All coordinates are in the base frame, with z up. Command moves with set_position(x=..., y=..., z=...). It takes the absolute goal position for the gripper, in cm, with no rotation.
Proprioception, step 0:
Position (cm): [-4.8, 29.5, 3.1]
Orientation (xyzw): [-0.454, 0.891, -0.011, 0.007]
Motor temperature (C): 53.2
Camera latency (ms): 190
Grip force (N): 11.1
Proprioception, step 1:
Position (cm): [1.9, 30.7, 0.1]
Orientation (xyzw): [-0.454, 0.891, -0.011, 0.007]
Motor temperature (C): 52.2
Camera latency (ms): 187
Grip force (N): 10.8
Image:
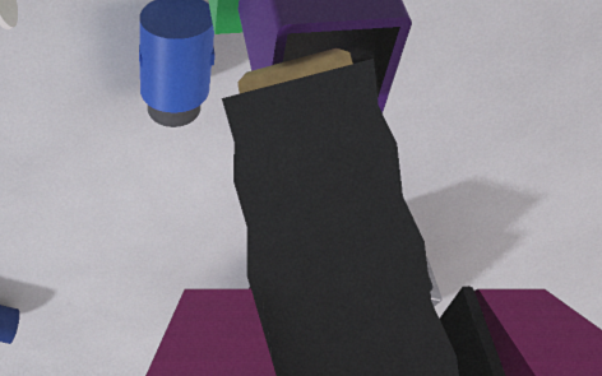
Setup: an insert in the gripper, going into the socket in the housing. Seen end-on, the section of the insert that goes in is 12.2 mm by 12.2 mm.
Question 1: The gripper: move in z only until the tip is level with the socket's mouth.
set_position(x=1.9, y=30.7, z=-0.1)
